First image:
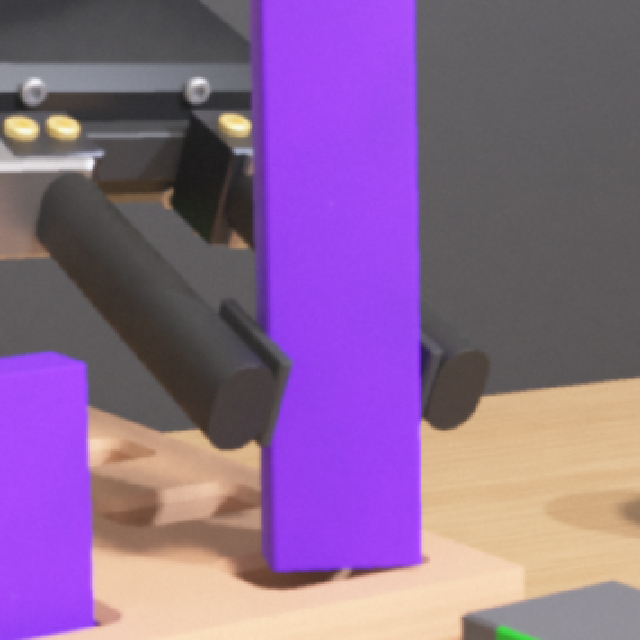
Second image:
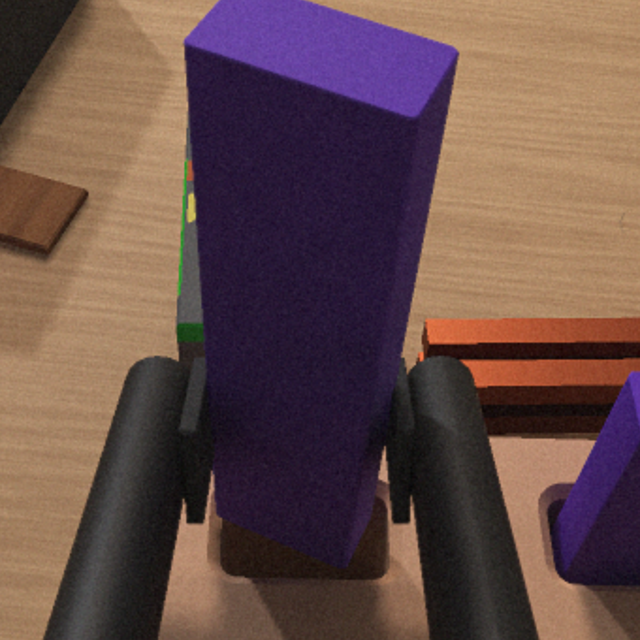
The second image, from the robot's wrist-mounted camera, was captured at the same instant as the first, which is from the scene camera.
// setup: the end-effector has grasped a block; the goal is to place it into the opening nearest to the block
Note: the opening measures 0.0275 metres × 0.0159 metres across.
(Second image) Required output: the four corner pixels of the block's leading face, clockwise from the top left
(245, 460), (373, 512), (344, 571), (213, 515)
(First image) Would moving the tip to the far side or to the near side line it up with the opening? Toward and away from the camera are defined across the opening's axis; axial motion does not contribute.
far side
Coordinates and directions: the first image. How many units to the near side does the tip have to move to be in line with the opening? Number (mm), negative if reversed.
-0.7
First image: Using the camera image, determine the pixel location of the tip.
(340, 558)
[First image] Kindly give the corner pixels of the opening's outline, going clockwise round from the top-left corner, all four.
(219, 563), (365, 537), (424, 560), (274, 588)
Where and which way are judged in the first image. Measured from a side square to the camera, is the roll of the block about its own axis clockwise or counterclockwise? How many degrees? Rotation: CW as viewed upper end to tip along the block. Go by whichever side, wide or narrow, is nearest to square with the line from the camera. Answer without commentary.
counterclockwise, 10.1 degrees
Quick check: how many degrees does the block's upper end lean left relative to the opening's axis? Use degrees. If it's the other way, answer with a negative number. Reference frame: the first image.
0.0
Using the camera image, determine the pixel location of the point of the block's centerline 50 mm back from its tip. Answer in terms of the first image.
(334, 238)
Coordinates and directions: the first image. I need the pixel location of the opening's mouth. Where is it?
(321, 561)
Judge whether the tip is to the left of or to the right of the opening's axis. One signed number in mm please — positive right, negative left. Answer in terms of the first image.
2.9
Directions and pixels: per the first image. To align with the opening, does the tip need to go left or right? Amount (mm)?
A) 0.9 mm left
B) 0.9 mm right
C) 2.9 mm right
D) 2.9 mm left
D
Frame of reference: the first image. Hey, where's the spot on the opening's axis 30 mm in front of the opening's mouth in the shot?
(318, 372)
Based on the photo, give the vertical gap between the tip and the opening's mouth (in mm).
0.7 mm
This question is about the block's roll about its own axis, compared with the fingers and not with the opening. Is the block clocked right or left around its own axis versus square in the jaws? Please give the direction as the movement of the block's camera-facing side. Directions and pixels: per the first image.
left
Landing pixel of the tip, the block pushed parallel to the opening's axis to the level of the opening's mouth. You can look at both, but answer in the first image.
(340, 563)
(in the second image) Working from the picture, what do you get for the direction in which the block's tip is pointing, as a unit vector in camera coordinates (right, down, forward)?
[-0.05, 0.57, 0.82]
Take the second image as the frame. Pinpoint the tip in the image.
(293, 514)
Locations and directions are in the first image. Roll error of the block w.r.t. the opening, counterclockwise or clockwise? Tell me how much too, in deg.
clockwise, 24.2 degrees
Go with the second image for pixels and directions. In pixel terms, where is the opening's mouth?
(305, 528)
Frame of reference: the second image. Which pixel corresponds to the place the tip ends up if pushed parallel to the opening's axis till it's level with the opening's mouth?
(293, 516)
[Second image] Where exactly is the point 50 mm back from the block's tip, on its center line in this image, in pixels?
(305, 314)
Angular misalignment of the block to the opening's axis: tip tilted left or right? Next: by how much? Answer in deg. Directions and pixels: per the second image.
0.0 degrees
